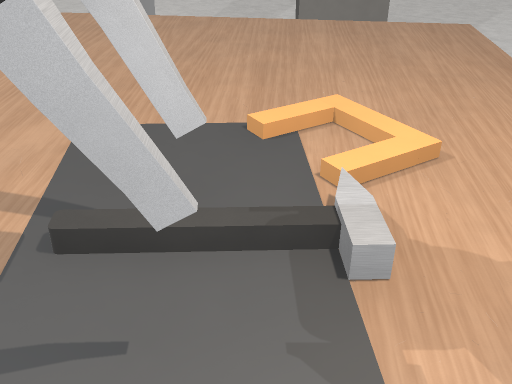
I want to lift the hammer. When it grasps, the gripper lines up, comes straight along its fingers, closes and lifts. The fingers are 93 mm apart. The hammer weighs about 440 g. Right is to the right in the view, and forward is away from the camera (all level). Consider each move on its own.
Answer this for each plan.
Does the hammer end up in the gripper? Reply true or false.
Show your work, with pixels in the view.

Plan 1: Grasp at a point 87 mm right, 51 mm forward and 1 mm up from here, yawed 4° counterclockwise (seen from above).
Open fingertips: [322, 102] and [359, 163]
Their height above the table: 77 mm
Way in: clear.
Between the pads: nothing. They close 54 mm short of it.
Answer: false

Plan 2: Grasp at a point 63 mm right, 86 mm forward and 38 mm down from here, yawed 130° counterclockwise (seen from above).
Open fingertips: [241, 181] and [336, 142]
Their height above the table: 38 mm
Way in: clear.
Between the pads: nothing. They close 15 mm to the side of it.
Answer: false
